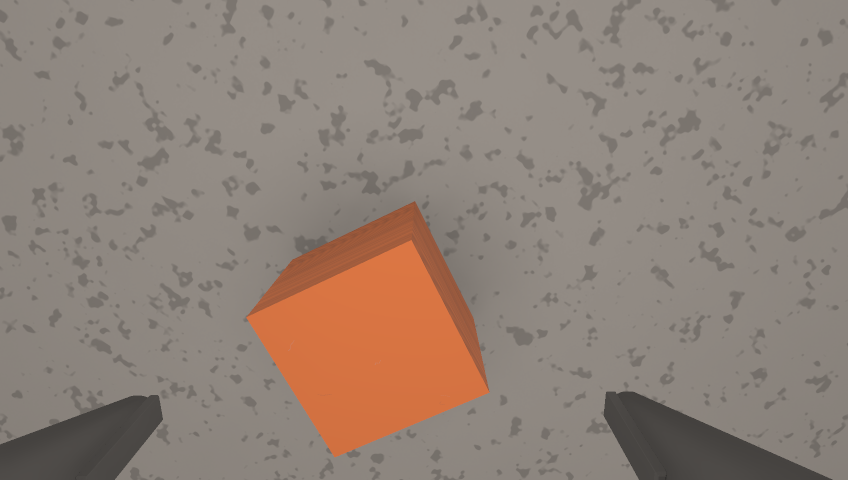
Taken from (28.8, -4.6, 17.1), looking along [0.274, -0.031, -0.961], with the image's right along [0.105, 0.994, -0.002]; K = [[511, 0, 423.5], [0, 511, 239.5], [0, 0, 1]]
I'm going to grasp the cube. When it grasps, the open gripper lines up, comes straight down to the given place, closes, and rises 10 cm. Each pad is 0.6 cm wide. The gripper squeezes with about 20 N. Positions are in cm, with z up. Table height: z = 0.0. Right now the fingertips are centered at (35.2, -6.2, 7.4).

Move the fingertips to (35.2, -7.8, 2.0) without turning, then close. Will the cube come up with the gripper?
Yes
